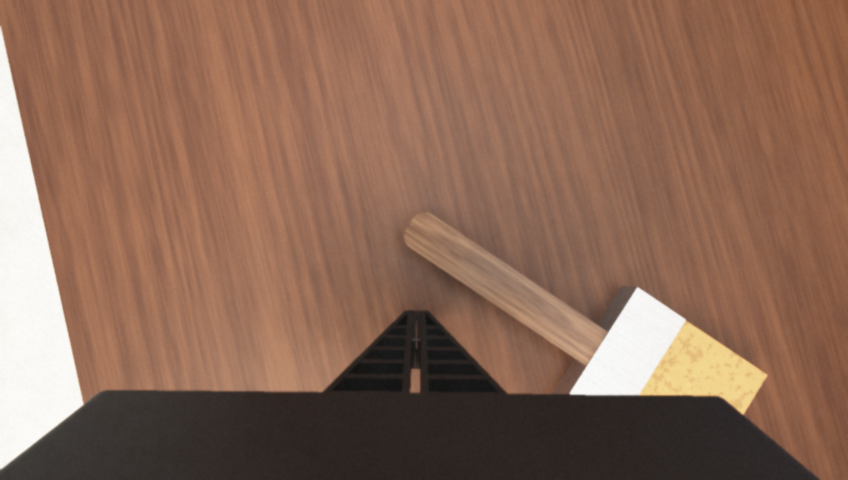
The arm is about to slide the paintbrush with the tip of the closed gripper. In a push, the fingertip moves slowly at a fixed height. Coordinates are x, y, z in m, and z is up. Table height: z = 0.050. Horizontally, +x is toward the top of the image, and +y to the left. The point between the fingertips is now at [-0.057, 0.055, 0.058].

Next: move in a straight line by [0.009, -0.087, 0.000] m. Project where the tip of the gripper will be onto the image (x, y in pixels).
[605, 303]

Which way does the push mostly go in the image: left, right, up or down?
right

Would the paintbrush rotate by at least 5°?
Yes.

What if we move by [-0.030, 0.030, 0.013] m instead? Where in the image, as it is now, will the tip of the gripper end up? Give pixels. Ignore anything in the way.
[344, 401]

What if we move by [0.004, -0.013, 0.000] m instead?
[444, 315]

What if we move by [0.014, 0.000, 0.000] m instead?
[416, 293]

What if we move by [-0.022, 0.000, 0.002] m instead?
[416, 372]

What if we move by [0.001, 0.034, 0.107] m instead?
[220, 430]
